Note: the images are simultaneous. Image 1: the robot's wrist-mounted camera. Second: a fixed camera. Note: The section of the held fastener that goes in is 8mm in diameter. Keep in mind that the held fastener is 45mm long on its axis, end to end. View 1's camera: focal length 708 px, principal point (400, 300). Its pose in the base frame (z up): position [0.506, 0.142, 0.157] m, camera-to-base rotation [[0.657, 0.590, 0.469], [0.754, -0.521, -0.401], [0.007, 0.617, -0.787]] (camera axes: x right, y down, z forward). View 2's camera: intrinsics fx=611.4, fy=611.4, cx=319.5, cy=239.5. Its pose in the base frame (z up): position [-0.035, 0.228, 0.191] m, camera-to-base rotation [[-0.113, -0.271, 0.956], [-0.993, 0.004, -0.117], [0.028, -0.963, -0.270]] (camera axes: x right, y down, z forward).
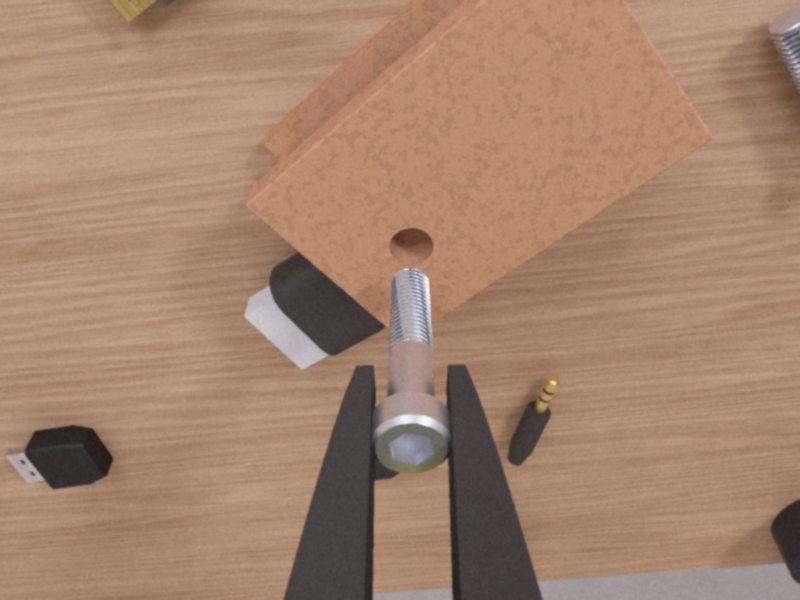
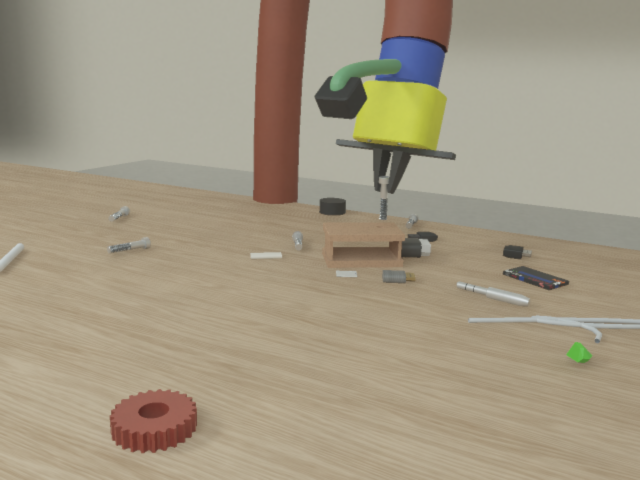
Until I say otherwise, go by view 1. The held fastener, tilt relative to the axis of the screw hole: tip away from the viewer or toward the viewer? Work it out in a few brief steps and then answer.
Tip at (410, 283)
30 mm back along its center line: (410, 382)
If it were straight, that would be at (413, 390)
The difference has a component of 7.8 px toward the viewer
At about 4.24 px/mm, that's 7.8 / 4.24 = 1.8 mm
Its rear end leans asin(1.8 / 30) = 3° that way, so its tip points away from the viewer
Final answer: Away
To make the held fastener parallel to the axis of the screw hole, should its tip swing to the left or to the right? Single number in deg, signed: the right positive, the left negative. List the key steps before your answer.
Tip at (410, 283)
30 mm back along its center line: (410, 382)
If it were straight, that would be at (413, 390)
The difference has a component of 2.2 px to the left
At about 5.96 px/mm, that's 2.2 / 5.96 = 0.4 mm
Its rear end leans asin(0.4 / 30) = 1° that way, so its tip points to the right
Final answer: -1
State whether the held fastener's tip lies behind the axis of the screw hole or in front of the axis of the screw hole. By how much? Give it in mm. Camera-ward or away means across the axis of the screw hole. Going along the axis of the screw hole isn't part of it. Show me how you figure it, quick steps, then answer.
View 1: tip at (410, 283), screw hole at (411, 246)
View 2: tip at (383, 219), screw hole at (380, 226)
Let g be the gap along the axis, d the offset away from view 1's camera, and s the offset to the right in view 1
s ≈ -0.5 mm
In view 1 it looks 7.5 mm out along the axis: 0.56 g + 0.83 d = 7.5
In view 2 it looks 8.1 mm out along the axis: 0.97 g + 0.22 d + 0.11 s = 8.1
Solving: g = 7.5 mm, d = 4.0 mm
Final answer: 4.0 mm behind
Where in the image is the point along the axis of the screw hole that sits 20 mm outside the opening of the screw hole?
(413, 307)
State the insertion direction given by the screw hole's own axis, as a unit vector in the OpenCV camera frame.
[-0.01, -0.62, 0.79]
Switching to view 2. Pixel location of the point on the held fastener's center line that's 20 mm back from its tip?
(384, 200)
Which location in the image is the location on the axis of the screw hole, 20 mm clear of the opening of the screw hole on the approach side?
(381, 208)
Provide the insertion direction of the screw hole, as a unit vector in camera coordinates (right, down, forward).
[-0.03, 0.96, 0.27]
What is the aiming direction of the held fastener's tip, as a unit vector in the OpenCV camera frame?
[-0.01, 0.95, 0.33]
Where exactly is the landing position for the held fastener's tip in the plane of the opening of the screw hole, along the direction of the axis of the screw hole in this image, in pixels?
(382, 226)
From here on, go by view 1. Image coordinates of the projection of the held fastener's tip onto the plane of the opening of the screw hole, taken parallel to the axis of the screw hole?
(409, 262)
